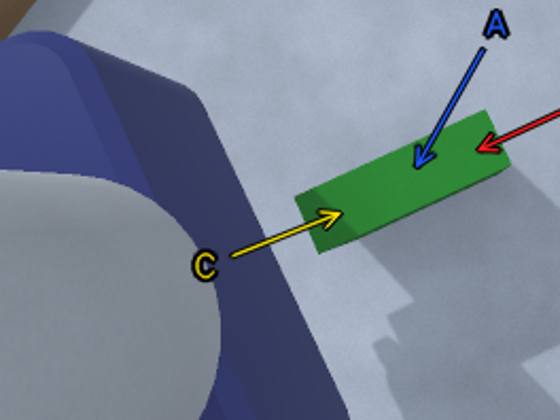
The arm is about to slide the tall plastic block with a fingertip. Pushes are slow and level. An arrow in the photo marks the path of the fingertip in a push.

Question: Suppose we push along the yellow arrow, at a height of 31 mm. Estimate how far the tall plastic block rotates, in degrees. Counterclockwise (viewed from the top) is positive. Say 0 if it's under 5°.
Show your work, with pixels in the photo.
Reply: The push goes from (232, 255) to (338, 213).
In the photo, it goes mostly right.
The center of mass is at (412, 183).
The push's line passes through the center of mass.
Pushing right, through the center of mass, slides it with almost no turn.
Answer: 0
